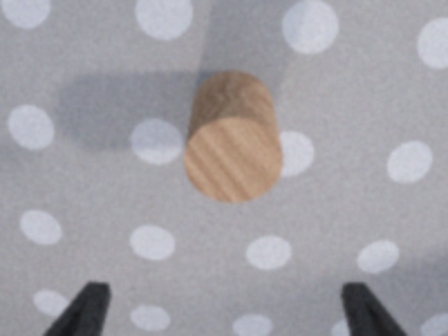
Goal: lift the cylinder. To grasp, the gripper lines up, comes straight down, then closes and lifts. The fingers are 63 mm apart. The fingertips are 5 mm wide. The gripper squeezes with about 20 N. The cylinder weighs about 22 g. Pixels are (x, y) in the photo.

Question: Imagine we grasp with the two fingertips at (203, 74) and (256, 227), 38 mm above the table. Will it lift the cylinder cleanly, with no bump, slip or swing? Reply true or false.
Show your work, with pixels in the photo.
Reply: Way in: clear.
The fingers overlap it by 4 mm from their tips.
Width at the pads: 32 mm
Once gripped, the pads press on it head-on.
Weight: about 22 g
Center of mass: (233, 132), 1 mm horizontally from the middle of where it's gripped
The pads can hold that.
Answer: true
